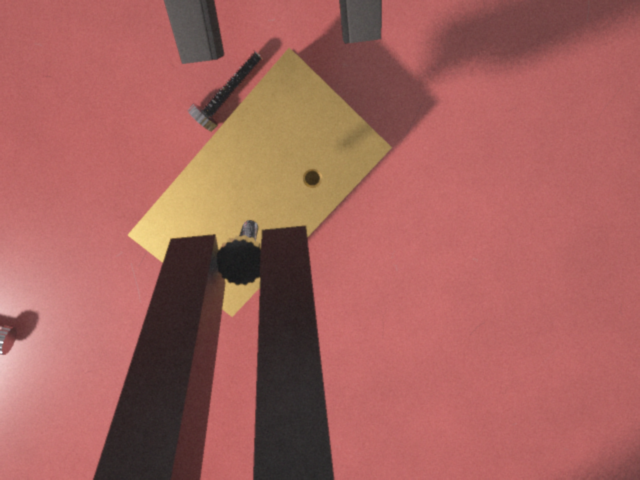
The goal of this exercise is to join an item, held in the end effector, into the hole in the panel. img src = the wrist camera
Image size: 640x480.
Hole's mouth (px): (312, 178)
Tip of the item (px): (250, 227)
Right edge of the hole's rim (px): (320, 178)
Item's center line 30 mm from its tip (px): (243, 252)
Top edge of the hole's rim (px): (312, 170)
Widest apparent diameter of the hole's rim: 15 px
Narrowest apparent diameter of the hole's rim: 15 px
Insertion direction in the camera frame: [-0.06, -0.28, 0.96]
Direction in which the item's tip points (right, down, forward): [-0.06, -0.28, 0.96]
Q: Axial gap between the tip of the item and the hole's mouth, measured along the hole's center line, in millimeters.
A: Hard to tell from nearly end-on: about 18 to 41 mm. A side view would help.
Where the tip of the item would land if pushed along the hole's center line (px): (256, 204)
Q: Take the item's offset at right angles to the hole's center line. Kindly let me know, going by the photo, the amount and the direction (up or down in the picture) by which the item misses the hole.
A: Down, 11.4 mm
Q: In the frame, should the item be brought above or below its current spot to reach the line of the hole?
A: Above
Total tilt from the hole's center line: 0°
